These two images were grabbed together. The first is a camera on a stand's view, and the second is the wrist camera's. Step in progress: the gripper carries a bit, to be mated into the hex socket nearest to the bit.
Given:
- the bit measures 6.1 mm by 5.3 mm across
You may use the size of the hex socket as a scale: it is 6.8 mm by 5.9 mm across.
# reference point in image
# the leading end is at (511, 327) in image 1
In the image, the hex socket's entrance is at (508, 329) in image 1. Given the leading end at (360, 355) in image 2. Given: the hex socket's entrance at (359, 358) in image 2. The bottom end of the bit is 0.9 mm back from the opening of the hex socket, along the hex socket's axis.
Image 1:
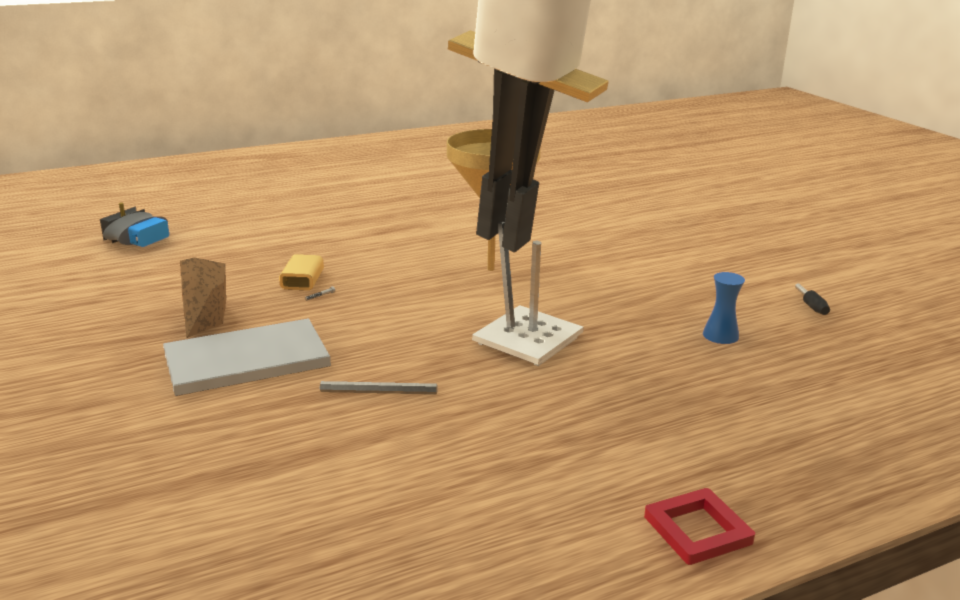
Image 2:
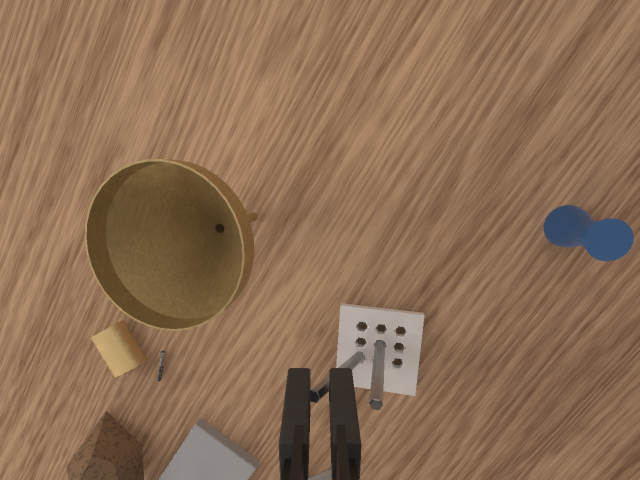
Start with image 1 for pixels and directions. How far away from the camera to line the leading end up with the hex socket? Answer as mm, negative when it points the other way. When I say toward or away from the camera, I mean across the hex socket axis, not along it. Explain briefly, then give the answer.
Image 1: leading end at (511, 327), hex socket at (508, 329)
Image 2: leading end at (360, 355), hex socket at (359, 358)
Let g be the gap along the axis, d the offset away from image 1's camera, and s the offset to the right in image 1
s ≈ 1.4 mm
In image 1 it looks 1.6 mm out along the axis: 0.88 g + 0.47 d = 1.6
In image 2 it looks -1.5 mm out along the axis: 0.47 g - 0.69 d - 0.55 s = -1.5
Solving: g = 0.9 mm, d = 1.7 mm
=> -1.7

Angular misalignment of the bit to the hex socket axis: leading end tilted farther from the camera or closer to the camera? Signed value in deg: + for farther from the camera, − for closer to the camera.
-16

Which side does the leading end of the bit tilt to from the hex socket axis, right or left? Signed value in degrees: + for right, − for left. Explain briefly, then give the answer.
Leading end at (511, 327)
50 mm back along its center line: (504, 248)
If it were straight, that would be at (513, 253)
The difference has a component of 9.6 px left
At about 1.64 px/mm, that's 9.6 / 1.64 = 5.9 mm
Its tail end leans asin(5.9 / 50) = 7° that way, so its leading end points right
=> 7
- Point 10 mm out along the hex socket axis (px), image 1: (509, 315)
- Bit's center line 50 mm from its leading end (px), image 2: (327, 384)
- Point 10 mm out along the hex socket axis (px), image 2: (358, 366)
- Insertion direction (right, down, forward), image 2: [0.18, -0.18, 0.97]
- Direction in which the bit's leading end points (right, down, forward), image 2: [0.41, 0.00, 0.91]
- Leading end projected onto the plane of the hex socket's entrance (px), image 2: (360, 355)
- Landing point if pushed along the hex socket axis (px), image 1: (511, 328)

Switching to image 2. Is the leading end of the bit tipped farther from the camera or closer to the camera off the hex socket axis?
Farther
